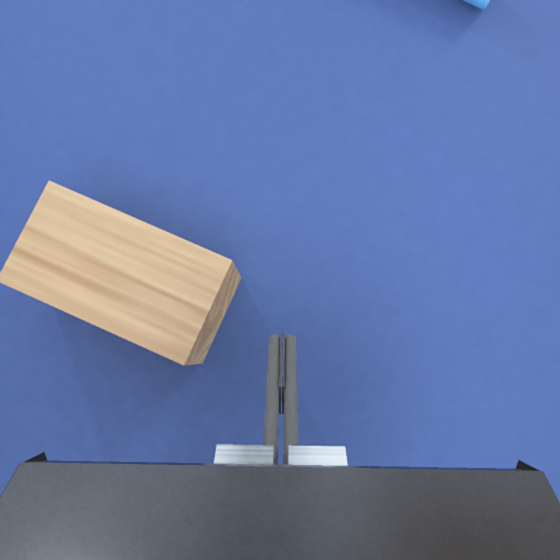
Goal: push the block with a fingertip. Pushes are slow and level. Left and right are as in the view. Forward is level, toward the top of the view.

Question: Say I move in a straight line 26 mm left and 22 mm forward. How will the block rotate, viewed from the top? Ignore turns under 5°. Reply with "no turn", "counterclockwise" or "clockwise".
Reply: counterclockwise
